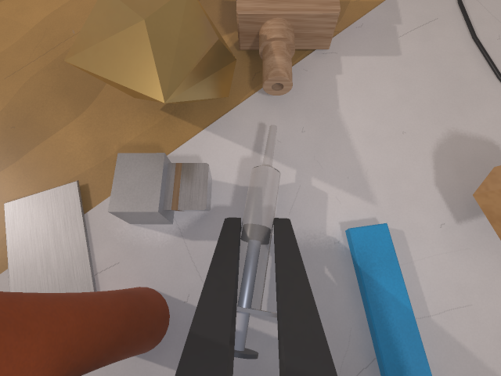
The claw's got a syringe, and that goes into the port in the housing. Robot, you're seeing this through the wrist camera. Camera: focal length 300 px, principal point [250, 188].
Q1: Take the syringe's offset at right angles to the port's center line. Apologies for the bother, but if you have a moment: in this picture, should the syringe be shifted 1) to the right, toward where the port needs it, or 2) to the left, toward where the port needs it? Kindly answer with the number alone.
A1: 1
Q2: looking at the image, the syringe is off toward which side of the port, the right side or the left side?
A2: the left side
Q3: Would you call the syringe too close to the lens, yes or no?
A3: No
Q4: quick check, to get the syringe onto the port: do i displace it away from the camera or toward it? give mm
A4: toward the camera, 2 mm
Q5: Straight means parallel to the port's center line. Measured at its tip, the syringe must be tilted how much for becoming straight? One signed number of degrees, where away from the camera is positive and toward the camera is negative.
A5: -2°
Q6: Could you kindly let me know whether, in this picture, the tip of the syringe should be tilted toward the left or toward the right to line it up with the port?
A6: The tip should be tilted toward the left.
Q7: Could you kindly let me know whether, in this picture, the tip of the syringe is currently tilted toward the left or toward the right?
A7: The tip is tilted toward the right.
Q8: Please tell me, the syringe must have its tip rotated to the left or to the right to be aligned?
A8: To the left.
